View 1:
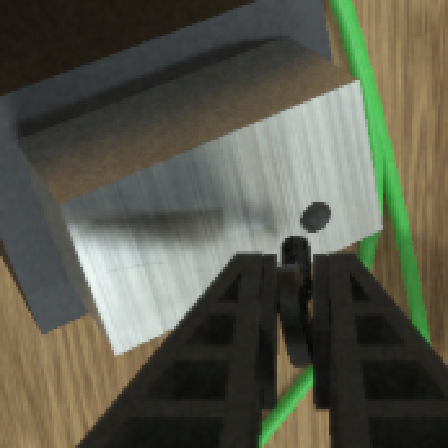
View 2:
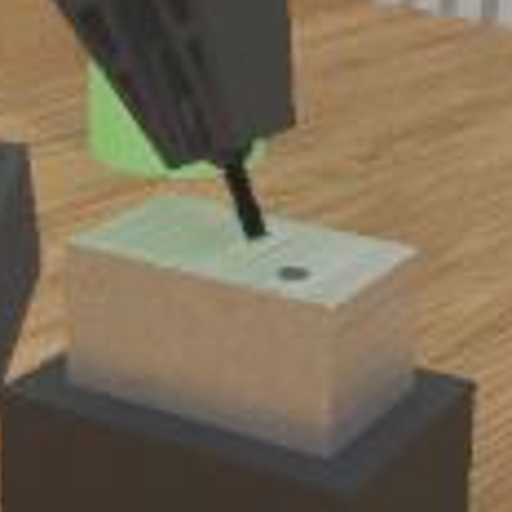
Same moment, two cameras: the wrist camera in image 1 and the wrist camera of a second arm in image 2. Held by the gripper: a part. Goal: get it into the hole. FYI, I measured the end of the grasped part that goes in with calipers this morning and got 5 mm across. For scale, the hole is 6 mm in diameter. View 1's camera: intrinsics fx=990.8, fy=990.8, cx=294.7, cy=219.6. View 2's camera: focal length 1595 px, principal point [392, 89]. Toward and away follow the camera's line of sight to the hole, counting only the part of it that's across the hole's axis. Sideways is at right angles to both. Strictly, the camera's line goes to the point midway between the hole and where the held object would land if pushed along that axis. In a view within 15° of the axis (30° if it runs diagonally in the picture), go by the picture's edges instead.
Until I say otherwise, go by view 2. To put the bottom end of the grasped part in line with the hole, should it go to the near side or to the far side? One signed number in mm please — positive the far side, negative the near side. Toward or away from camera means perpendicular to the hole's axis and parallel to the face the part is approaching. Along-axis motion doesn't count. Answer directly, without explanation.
-3
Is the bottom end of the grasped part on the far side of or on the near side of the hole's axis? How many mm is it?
3 mm to the far side
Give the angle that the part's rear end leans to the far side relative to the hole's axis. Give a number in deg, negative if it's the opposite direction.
20
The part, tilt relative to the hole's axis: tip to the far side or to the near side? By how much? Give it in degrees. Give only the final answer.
20° to the near side
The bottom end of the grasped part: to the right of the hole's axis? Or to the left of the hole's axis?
Left
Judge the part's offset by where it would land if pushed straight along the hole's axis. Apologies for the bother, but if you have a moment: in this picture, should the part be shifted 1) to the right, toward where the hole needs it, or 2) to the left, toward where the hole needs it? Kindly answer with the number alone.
1
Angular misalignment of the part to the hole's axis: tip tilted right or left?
Right
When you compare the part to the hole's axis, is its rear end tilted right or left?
Left
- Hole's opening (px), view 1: [315, 217]
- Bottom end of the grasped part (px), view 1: [295, 247]
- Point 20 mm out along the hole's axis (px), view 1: [377, 271]
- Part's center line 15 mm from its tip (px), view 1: [295, 296]
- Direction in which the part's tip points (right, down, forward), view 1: [0.00, -0.48, 0.88]
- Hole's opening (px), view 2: [293, 273]
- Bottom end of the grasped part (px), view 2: [257, 239]
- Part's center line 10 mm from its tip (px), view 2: [238, 181]
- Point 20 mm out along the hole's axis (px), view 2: [296, 155]
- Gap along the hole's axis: 5 mm
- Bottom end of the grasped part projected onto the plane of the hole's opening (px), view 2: [257, 266]
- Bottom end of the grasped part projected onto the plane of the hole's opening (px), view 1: [282, 234]
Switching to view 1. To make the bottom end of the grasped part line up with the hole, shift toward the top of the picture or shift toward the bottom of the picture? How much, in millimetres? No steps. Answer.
6 mm up
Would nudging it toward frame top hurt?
No
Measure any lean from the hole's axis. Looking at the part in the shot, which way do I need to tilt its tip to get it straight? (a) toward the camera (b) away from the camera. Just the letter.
a
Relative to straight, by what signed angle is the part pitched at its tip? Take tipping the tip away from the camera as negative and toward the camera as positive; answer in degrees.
-19°
